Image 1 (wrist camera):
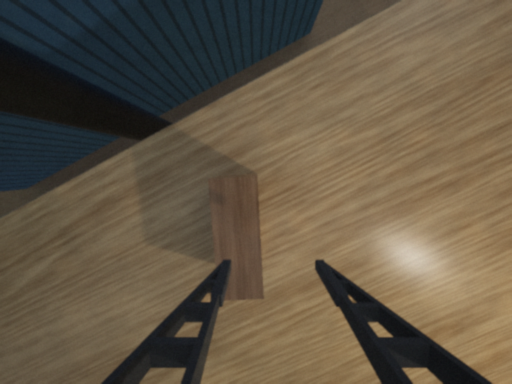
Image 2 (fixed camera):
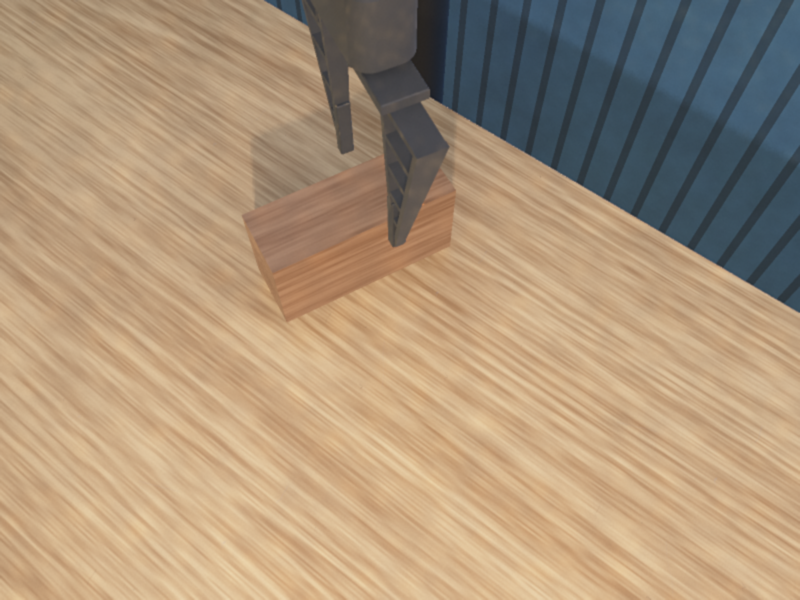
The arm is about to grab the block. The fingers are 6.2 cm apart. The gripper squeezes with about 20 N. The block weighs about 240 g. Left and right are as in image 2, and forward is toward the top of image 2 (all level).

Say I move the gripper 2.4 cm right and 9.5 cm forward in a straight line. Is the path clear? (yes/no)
yes
